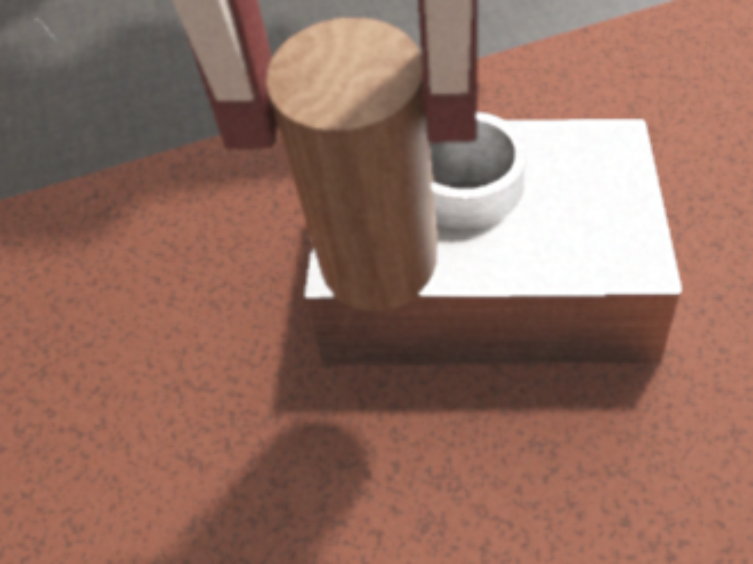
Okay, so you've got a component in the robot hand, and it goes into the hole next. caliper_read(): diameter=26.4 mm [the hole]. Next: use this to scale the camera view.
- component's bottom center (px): (378, 258)
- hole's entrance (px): (465, 152)
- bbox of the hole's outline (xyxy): [414, 118, 517, 190]
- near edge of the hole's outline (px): (470, 190)
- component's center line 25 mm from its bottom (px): (366, 188)
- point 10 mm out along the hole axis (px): (465, 124)
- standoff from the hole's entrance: 8.6 mm
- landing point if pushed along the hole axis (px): (382, 282)
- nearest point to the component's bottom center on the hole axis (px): (465, 128)
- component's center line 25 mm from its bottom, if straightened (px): (368, 178)

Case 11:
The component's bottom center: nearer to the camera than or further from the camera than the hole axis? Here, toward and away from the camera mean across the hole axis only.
nearer

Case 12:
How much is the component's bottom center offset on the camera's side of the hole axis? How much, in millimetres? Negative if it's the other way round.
39.1

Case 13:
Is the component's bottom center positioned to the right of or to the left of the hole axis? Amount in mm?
left, 21.9 mm

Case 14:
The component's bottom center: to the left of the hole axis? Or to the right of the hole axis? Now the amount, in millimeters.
left, 21.9 mm

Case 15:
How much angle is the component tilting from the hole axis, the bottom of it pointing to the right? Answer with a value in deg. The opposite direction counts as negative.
1.0

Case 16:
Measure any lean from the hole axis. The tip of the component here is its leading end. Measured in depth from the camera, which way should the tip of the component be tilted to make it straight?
Toward the camera

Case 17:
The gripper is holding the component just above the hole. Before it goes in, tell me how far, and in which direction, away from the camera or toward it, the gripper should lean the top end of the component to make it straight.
5.6 degrees, away from the camera
